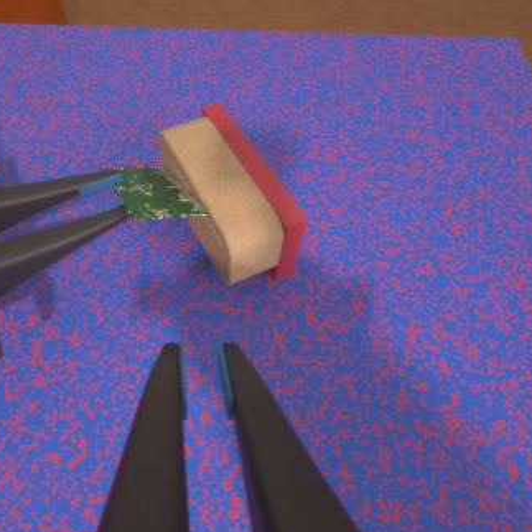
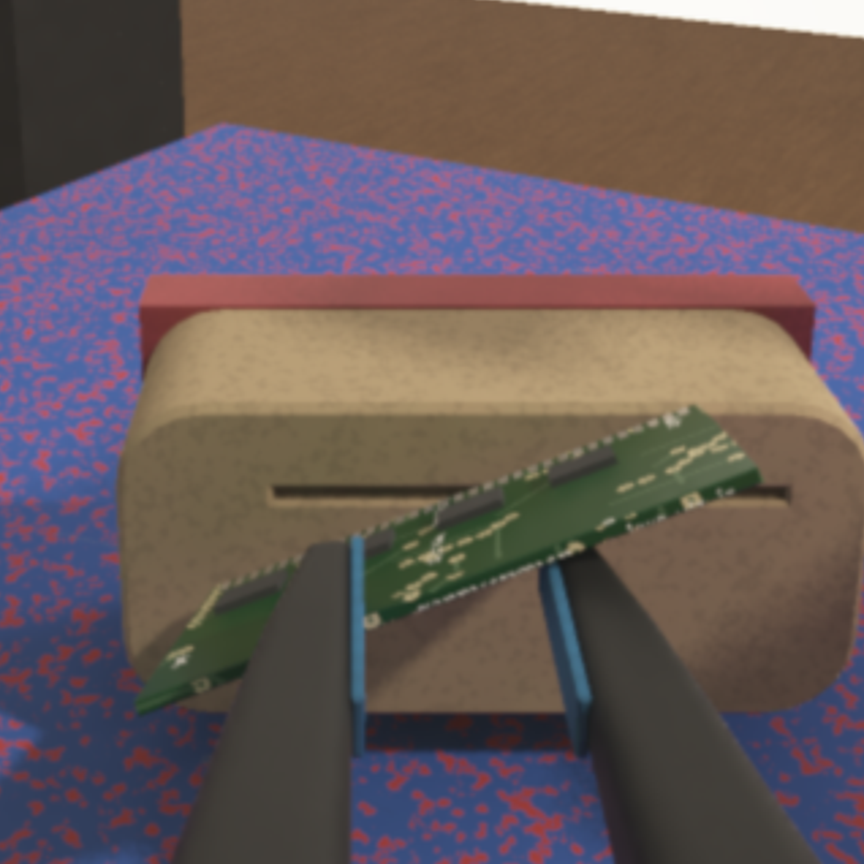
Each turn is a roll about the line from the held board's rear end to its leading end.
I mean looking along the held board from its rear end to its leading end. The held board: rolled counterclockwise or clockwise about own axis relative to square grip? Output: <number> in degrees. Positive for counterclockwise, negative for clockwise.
+22

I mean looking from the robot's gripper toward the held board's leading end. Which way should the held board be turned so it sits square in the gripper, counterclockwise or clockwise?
Clockwise

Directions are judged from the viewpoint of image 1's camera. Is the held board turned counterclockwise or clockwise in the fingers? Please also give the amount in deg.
Counterclockwise, 22 degrees
